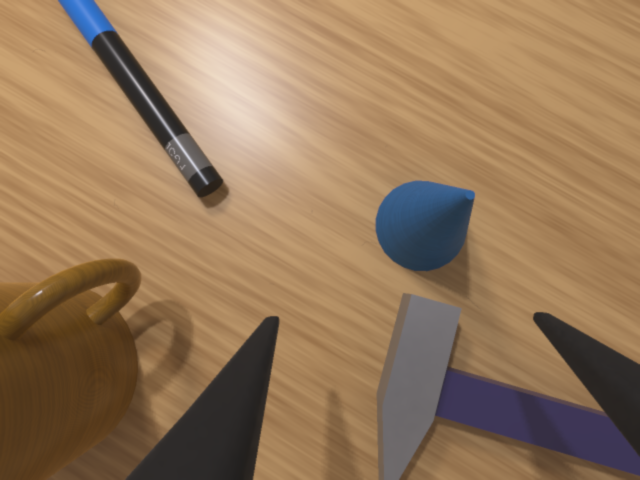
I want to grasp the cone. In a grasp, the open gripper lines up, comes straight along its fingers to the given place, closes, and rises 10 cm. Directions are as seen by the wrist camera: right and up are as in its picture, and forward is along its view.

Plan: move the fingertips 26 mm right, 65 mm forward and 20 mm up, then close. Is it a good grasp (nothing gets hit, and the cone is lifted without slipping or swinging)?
No.

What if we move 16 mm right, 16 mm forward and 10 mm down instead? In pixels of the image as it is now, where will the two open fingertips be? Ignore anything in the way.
(327, 338) and (555, 335)

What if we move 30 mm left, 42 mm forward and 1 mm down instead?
(218, 304) and (413, 301)

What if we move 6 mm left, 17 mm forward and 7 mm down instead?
(265, 330) and (492, 327)

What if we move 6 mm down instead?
(279, 340) and (533, 336)

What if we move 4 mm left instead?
(266, 320) and (520, 316)

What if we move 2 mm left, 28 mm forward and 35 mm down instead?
(281, 396) and (493, 393)

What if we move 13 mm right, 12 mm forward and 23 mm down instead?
(318, 378) and (552, 375)
